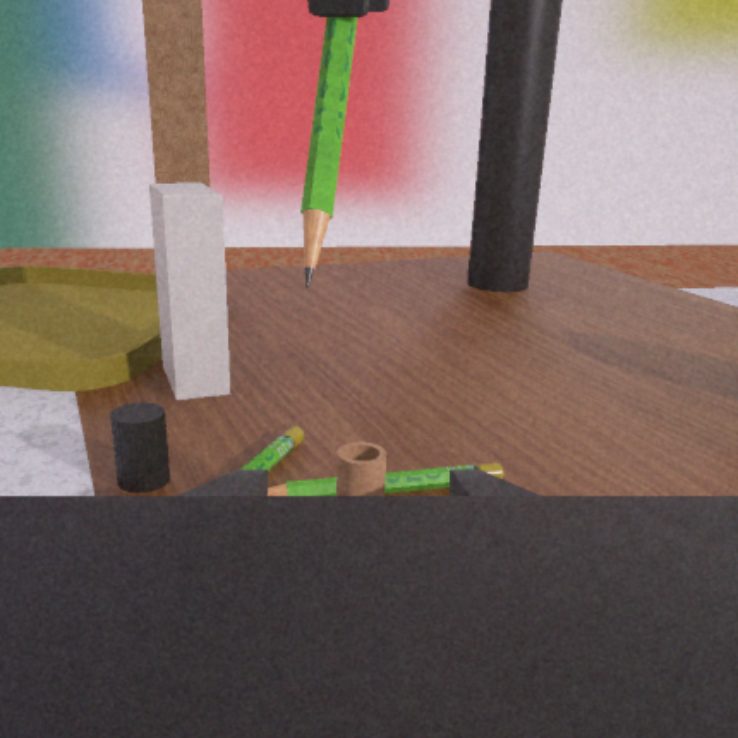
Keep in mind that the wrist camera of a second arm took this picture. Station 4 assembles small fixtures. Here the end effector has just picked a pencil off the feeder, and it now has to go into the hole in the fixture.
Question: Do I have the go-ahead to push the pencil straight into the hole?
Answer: Not yet. Swing the pencil's top 6° left and 32° towards the camera, pivoting on its leading end. Move the pencil 12.9 mm right and 2.9 mm towards the camera. Then guide it straight in.

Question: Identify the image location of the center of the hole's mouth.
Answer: [362, 452]

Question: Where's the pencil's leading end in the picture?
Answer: [307, 287]

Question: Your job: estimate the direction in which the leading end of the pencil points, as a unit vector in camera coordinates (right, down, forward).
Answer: [-0.11, 0.98, -0.17]

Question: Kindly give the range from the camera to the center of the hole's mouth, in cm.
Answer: 16.6 cm

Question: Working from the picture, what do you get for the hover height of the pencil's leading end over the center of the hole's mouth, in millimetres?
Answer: 37.7 mm

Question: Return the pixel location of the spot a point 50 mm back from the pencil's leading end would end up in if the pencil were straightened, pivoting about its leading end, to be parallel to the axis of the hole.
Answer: [308, 23]

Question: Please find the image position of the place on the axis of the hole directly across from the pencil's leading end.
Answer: [367, 291]

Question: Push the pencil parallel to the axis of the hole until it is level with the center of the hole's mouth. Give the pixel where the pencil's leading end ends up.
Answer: [306, 446]
